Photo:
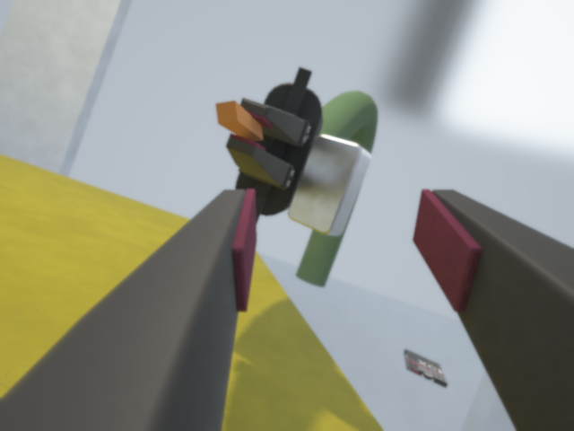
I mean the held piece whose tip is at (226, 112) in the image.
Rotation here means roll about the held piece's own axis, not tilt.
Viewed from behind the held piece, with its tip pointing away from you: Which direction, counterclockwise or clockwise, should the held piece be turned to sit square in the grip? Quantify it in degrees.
27.5 degrees counterclockwise
